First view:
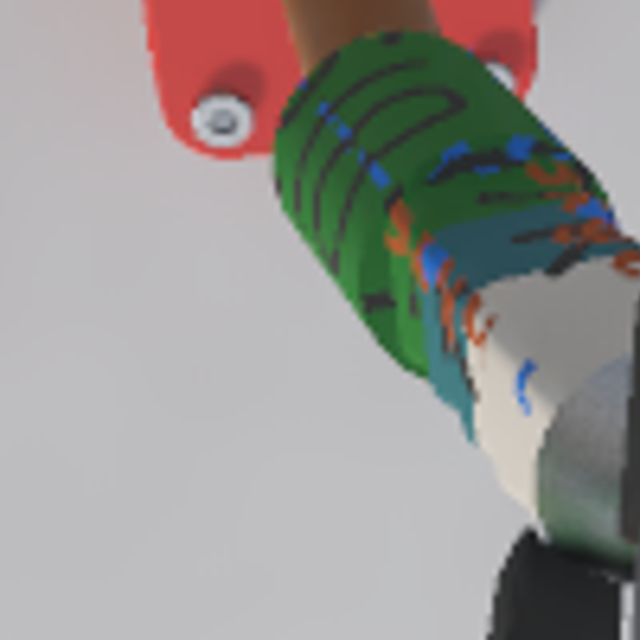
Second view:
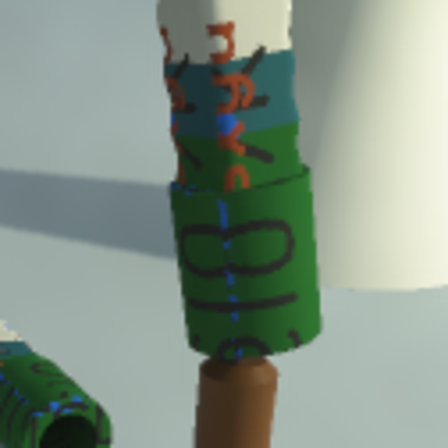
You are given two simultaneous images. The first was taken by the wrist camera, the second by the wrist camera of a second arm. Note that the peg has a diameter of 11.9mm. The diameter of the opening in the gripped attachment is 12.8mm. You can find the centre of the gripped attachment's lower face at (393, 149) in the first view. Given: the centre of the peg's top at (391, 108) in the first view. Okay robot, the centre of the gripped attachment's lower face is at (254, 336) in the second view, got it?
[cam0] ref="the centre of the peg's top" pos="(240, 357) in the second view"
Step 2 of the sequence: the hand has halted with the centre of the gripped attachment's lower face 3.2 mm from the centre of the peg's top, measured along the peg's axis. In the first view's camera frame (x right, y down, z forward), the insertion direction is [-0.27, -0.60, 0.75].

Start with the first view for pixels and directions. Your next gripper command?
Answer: Tilt the gripped attachment's back end 10.0 degrees to the left and 5.9 degrees further from the camera, pivoting on its leading end. Shift the gripped attachment 1 mm to the right and 2 mm nearer to the camera. Then guide it straight on.
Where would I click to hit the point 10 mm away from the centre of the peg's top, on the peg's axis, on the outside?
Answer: (413, 173)
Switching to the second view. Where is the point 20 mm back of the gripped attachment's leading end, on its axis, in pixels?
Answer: (241, 199)
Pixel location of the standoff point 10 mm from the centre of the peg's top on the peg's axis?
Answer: (247, 292)
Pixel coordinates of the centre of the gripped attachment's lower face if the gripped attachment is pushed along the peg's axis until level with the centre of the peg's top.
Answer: (252, 356)
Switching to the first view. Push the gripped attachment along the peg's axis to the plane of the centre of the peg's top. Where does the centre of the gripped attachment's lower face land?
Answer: (387, 129)
